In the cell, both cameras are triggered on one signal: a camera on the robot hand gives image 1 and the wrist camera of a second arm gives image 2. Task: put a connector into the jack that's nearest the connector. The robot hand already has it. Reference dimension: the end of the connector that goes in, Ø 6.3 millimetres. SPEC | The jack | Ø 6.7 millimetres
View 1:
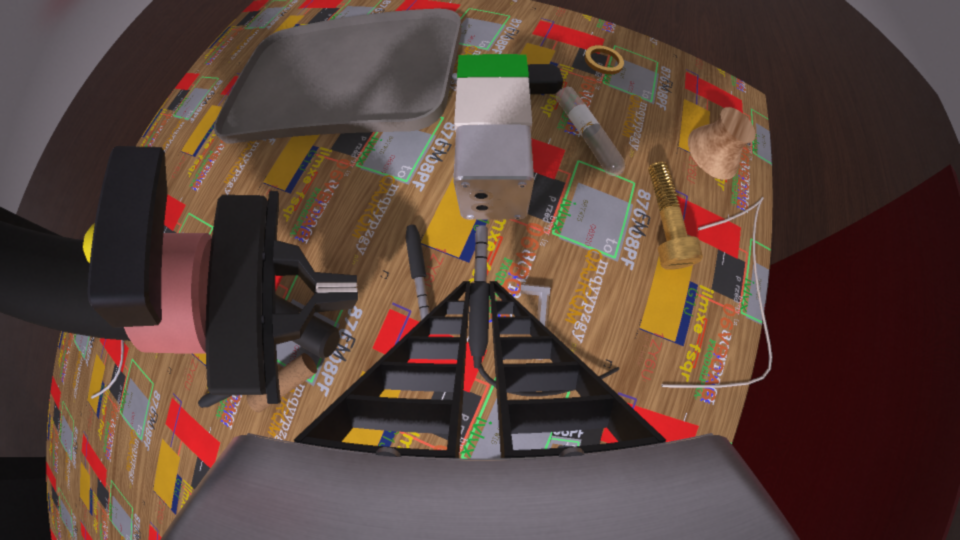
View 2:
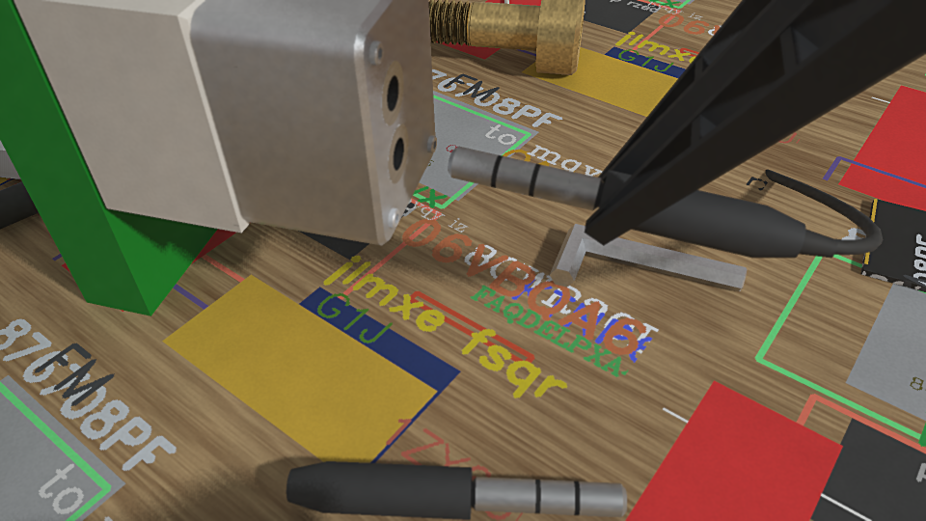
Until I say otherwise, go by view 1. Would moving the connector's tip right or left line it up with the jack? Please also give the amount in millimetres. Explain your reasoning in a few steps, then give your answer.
Tip at (482, 226), jack at (482, 207)
Gap along the axis ≈ 10.9 mm
Pushed straight in, it lands at (482, 207)
Its miss has a component of 0.2 px right
Scale that way ≈ 1.88 px/mm
Offset = 0.2 / 1.88 = 0.1 mm
Answer: Left, 0.1 mm
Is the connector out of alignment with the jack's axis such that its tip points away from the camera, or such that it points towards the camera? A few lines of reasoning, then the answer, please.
If it were straight, the connector would be seen about 67° from end-on
It's seen about 72° from end-on
Its tail end leans 72 - 67 = 5° away from the camera, so its tip points towards the camera
Answer: Towards
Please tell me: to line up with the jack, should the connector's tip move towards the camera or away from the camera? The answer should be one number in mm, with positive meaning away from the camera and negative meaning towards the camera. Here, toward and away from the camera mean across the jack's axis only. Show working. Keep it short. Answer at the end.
View 1: tip at (482, 226), jack at (482, 207)
View 2: tip at (451, 161), jack at (398, 153)
Let g be the gap along the axis, d the offset away from view 1's camera, and s the offset to the right in view 1
s ≈ 0.1 mm
In view 1 it looks 9.8 mm out along the axis: 0.9 g + 0.43 d = 9.8
In view 2 it looks -0.2 mm across the axis (down is positive): 0.81 d - 0.58 s = -0.2
Solving: g = 11.0 mm, d = -0.2 mm
Answer: 0.2
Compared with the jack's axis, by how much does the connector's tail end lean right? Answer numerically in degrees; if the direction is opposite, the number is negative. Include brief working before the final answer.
Tip at (482, 226)
50 mm back along its center line: (478, 323)
If it were straight, that would be at (480, 323)
The difference has a component of 2.1 px left
At about 2.05 px/mm, that's 2.1 / 2.05 = 1.0 mm
Its tail end leans asin(1.0 / 50) = 1° that way, so its tip points right
Answer: -1
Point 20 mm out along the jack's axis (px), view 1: (481, 243)
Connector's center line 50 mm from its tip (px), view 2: (709, 220)
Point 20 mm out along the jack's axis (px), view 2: (495, 168)
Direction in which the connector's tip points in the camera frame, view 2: [-0.95, -0.24, 0.18]
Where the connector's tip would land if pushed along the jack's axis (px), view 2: (398, 153)
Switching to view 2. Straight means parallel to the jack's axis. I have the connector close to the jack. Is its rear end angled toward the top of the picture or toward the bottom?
Bottom
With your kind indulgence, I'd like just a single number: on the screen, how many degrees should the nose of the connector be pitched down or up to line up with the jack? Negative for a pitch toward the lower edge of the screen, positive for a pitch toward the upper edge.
-4°
